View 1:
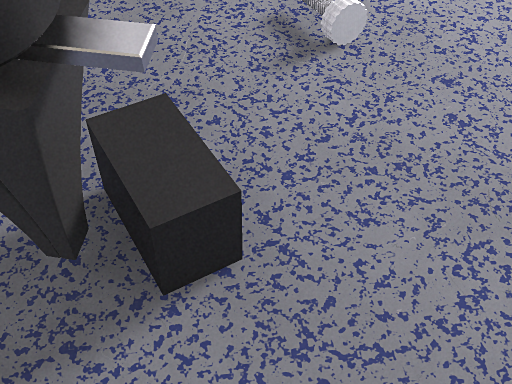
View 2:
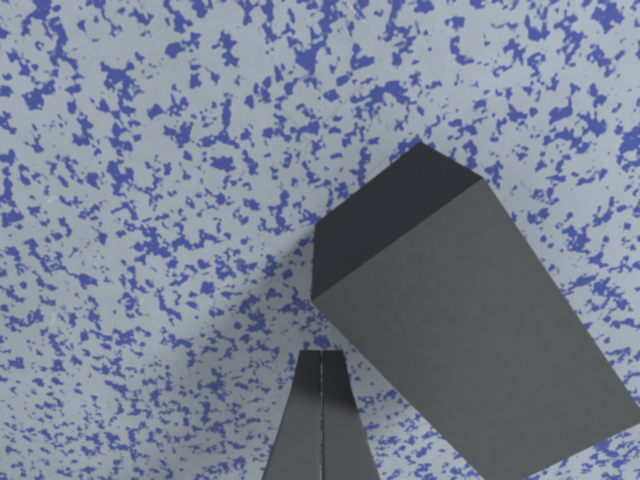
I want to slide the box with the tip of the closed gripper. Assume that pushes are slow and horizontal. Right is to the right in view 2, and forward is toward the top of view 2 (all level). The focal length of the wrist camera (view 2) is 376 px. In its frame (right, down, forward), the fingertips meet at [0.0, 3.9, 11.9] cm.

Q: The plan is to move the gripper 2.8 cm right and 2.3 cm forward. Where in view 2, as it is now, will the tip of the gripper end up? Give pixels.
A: [415, 302]

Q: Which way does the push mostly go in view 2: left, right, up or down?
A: right

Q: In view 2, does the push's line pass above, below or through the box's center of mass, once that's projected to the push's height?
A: Through it

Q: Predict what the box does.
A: It slides along with almost no turn.
